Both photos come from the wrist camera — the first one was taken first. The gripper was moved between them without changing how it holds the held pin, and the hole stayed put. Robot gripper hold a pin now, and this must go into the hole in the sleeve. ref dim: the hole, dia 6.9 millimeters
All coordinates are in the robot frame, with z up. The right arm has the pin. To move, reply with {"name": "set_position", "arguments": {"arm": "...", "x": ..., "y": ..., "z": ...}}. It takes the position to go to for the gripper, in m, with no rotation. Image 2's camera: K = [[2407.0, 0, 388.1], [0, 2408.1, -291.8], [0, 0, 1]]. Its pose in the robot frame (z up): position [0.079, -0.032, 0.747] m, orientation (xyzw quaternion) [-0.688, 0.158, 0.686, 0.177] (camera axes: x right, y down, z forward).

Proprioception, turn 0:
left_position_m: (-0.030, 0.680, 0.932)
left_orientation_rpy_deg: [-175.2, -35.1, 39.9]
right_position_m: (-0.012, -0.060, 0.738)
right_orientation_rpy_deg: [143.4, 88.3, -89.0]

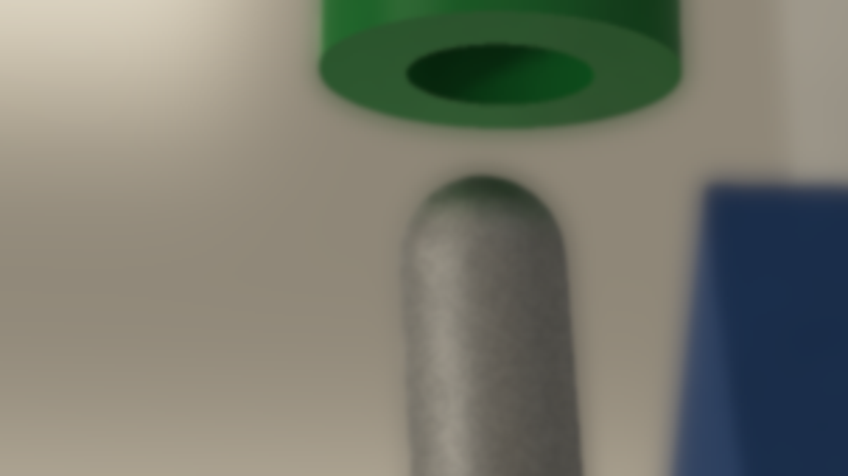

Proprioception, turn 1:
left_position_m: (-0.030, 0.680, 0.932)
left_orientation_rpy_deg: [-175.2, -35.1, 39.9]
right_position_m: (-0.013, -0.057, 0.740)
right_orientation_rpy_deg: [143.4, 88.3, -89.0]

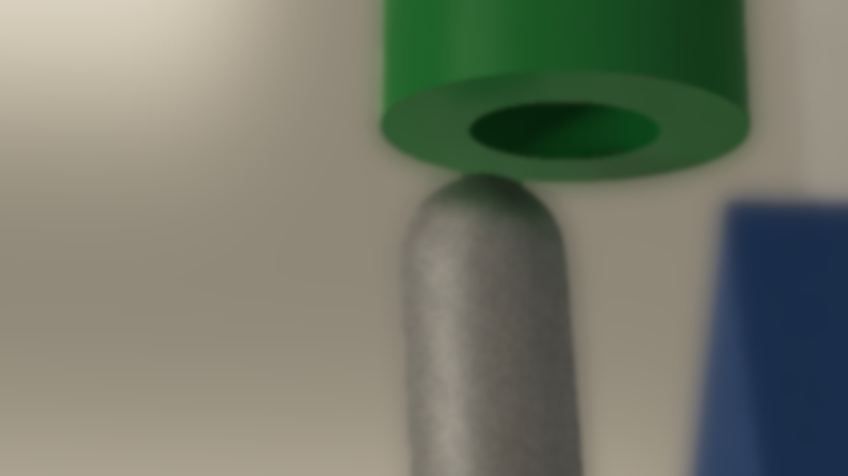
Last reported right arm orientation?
[143.4, 88.3, -89.0]
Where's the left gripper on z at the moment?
0.932 m
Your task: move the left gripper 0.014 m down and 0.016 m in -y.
{"name": "set_position", "arguments": {"arm": "left", "x": -0.030, "y": 0.664, "z": 0.918}}
